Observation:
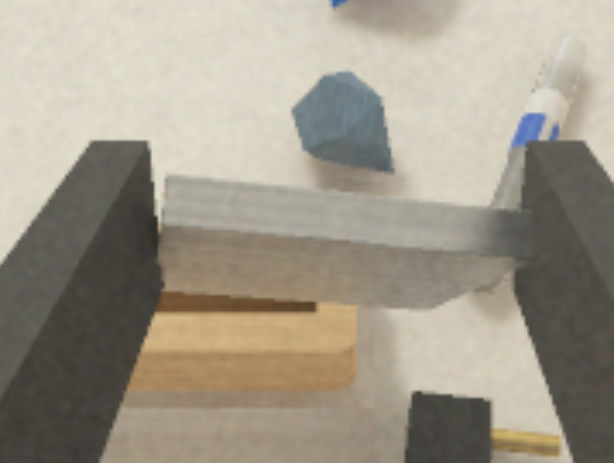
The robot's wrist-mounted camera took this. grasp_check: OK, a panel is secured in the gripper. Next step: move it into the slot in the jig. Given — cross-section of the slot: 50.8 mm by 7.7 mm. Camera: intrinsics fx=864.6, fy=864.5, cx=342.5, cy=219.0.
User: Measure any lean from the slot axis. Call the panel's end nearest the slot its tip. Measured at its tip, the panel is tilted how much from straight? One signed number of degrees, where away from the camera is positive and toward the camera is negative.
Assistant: +21°
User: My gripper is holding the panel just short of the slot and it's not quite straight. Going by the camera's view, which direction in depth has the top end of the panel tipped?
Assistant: Toward the camera
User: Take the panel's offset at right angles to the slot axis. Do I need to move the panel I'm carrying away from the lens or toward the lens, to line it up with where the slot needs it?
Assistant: I need to move it away from the lens.
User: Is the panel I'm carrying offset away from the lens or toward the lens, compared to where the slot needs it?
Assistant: It's offset toward the lens.
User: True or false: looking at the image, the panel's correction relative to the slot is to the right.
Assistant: False
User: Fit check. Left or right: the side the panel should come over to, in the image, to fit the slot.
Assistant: Left
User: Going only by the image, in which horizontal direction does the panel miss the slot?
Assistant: Rightward
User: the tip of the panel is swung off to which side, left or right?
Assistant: left
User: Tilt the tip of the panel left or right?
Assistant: Right
